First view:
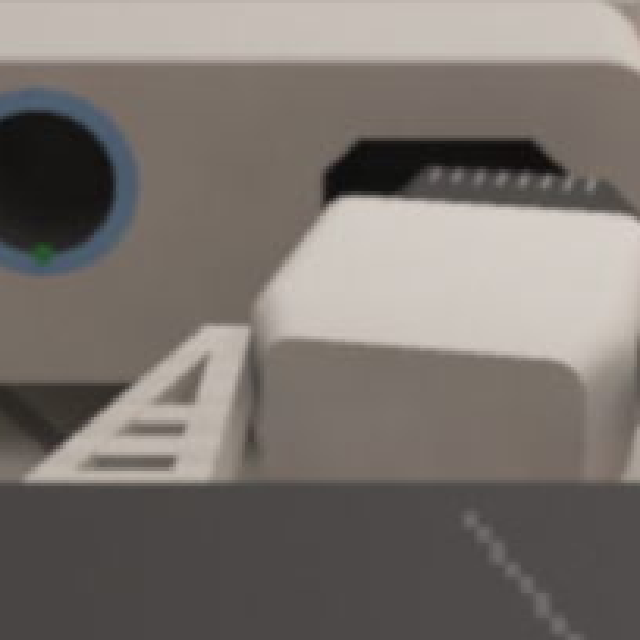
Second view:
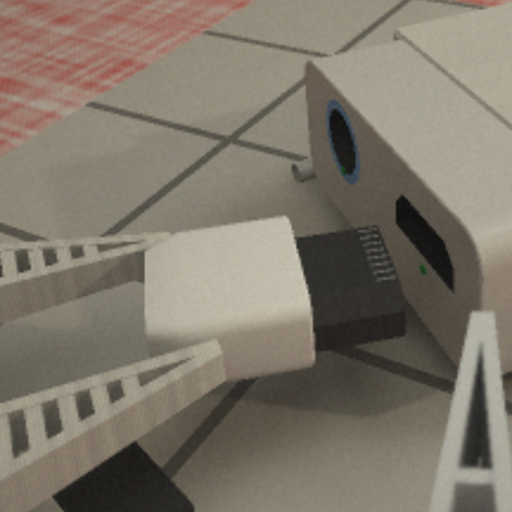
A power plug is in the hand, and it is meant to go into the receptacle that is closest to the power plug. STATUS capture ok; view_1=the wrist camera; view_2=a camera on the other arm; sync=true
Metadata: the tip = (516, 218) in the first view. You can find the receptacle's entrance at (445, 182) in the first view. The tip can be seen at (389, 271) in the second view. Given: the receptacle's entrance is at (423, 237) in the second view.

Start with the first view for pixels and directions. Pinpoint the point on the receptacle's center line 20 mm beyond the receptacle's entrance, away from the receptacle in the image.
(445, 260)
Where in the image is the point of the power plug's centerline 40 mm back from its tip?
(427, 408)
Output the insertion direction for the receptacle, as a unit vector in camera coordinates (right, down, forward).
[0.00, -0.19, 0.98]
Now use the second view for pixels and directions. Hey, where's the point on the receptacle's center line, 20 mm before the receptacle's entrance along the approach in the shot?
(325, 268)
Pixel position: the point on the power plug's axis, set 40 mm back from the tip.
(163, 309)
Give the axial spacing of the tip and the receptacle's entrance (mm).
10 mm
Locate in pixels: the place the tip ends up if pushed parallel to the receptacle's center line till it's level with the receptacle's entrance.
(439, 255)
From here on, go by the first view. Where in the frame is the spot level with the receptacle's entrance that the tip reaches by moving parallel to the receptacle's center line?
(512, 181)
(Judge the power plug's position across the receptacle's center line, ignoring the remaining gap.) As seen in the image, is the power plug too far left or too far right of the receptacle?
Too far right
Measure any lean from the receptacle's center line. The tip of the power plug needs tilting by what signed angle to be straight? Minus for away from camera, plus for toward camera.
+2°
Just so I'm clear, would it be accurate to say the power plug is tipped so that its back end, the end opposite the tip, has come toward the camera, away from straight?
Yes
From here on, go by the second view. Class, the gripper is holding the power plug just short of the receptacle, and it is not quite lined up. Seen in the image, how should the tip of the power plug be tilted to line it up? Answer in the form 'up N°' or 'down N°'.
up 8°
